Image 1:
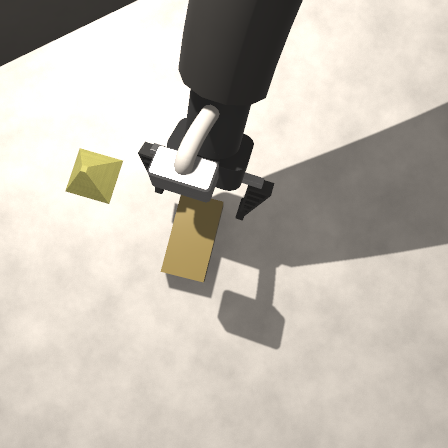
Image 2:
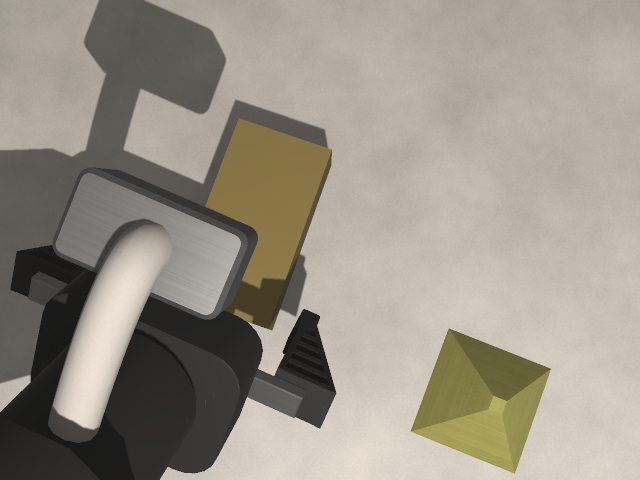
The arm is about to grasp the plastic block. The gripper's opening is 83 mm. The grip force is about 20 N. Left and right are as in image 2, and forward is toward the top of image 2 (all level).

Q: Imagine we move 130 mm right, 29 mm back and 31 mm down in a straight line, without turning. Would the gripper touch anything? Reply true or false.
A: false
